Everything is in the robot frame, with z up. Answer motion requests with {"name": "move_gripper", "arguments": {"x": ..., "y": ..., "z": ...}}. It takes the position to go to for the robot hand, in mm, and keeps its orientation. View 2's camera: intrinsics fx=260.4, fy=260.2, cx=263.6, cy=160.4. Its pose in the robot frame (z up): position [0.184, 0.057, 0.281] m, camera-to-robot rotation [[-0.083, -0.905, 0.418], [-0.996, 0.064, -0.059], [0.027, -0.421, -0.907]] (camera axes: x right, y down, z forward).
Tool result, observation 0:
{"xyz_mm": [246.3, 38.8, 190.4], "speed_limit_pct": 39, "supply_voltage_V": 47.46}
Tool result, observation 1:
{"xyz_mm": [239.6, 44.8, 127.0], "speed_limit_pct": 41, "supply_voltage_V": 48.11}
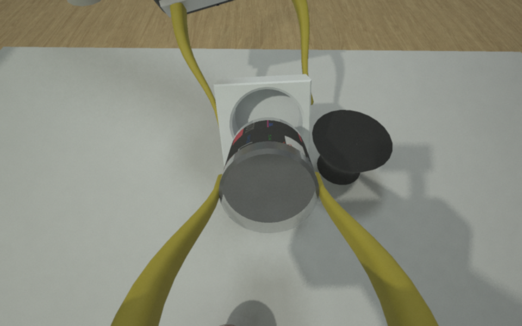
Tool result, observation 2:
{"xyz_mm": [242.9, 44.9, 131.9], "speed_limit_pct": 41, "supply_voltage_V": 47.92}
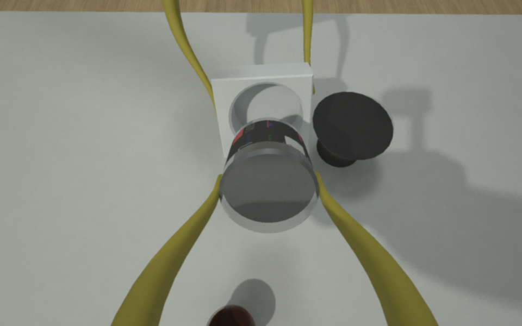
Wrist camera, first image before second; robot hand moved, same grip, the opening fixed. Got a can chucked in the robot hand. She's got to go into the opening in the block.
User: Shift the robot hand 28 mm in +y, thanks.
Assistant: {"name": "move_gripper", "arguments": {"x": 242.9, "y": 72.9, "z": 131.9}}
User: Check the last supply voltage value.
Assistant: 47.92 V
